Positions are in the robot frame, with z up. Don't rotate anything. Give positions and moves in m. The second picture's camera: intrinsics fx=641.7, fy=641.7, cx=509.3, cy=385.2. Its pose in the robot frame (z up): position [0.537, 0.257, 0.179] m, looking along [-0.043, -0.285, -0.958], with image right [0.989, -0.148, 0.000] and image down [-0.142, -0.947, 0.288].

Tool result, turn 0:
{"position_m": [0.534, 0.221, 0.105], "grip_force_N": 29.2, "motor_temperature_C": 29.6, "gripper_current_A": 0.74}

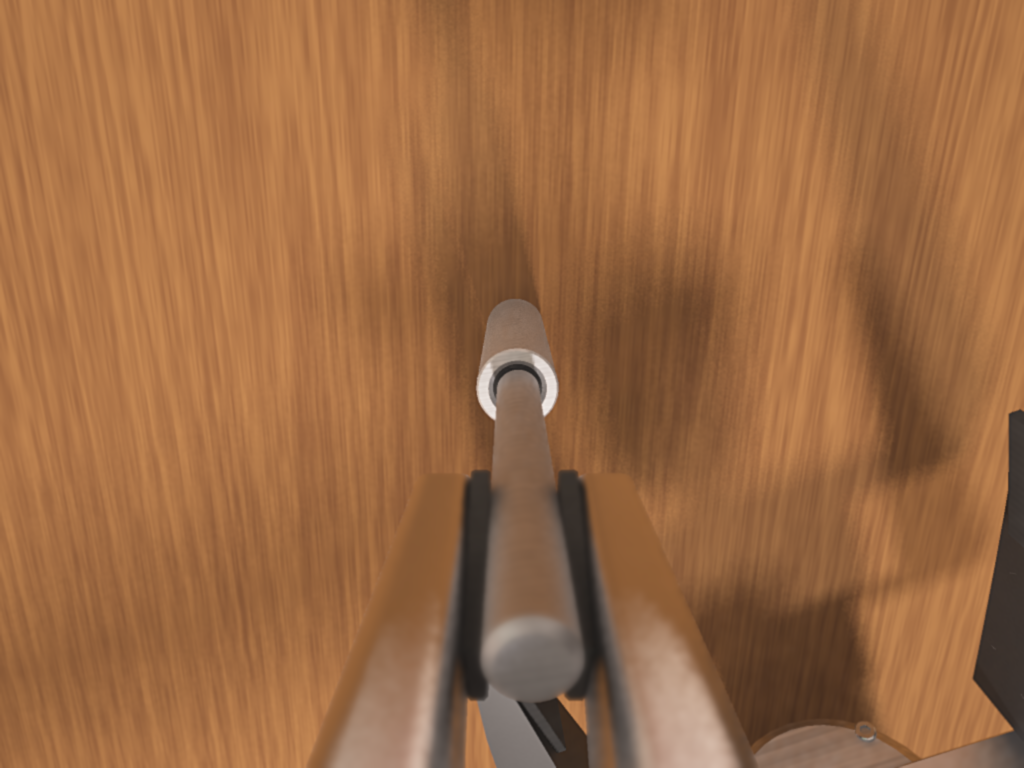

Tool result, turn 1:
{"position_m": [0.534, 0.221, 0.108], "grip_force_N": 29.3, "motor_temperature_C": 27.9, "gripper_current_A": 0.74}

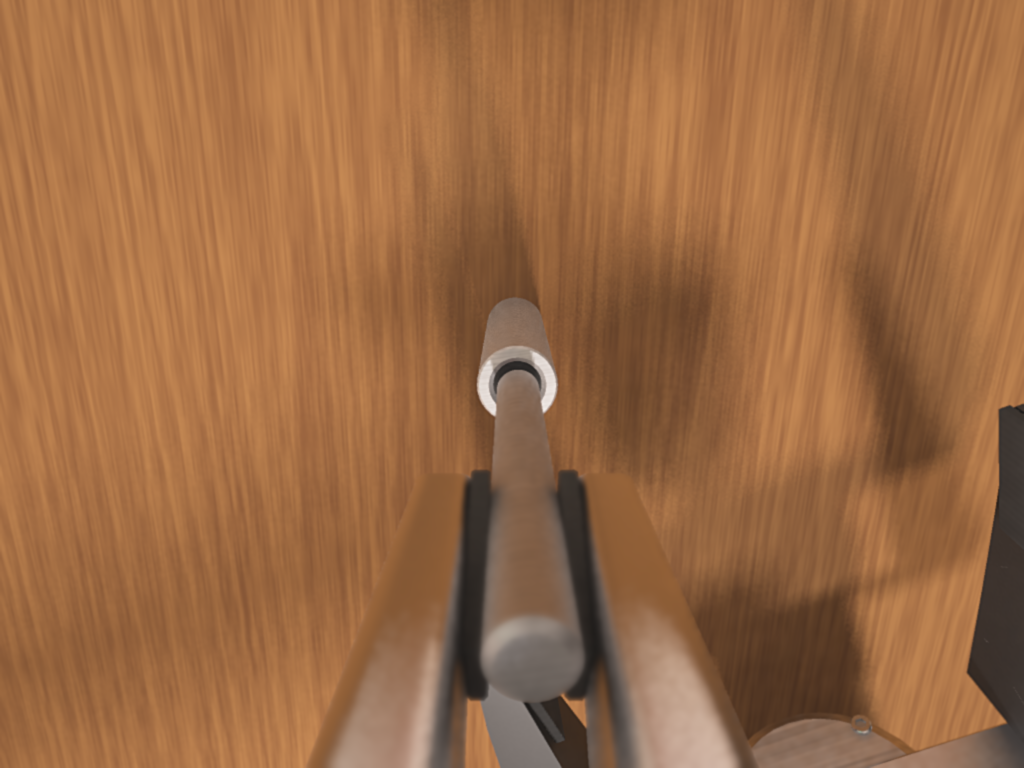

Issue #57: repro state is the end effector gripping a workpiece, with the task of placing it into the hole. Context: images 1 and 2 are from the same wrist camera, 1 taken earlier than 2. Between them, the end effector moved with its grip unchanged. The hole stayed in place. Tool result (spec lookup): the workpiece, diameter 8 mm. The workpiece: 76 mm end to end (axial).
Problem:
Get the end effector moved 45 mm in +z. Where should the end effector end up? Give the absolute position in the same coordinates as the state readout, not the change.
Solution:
[0.534, 0.221, 0.153]

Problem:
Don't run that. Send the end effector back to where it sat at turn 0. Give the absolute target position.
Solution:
[0.534, 0.221, 0.105]
